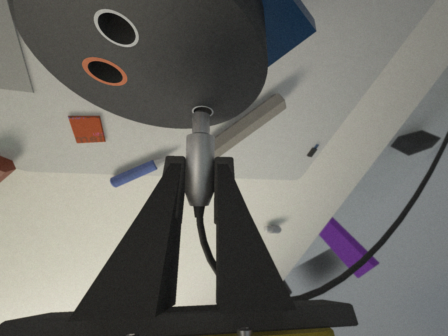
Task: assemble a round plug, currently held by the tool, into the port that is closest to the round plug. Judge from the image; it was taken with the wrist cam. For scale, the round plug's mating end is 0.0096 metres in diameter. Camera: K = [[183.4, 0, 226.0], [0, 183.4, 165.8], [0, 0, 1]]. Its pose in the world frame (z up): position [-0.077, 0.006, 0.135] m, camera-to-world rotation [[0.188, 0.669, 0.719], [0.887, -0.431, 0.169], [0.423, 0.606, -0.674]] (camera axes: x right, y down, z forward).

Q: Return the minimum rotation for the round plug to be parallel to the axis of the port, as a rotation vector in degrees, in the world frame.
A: [-2, -7, -3]
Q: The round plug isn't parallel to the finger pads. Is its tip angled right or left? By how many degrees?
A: 0 degrees
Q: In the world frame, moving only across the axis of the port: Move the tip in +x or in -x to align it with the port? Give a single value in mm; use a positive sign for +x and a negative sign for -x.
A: 0.2
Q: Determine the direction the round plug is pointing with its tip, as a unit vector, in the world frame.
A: [-0.58, 0.45, -0.68]
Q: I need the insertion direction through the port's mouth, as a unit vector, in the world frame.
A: [-0.47, 0.45, -0.76]
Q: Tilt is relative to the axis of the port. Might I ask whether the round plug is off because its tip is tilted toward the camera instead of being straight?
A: Yes
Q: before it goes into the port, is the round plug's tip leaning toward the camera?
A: yes
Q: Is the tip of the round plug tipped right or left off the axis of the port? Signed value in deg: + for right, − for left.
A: 0
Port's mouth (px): (202, 111)
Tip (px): (201, 112)
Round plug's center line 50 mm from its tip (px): (199, 204)
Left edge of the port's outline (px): (193, 111)
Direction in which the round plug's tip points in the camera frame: [0.01, -0.99, 0.12]
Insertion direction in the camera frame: [-0.01, -0.97, 0.25]
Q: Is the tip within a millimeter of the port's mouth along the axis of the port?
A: Yes
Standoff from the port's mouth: 0.6 mm
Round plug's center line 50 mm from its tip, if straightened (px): (198, 204)
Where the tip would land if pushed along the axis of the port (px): (201, 111)
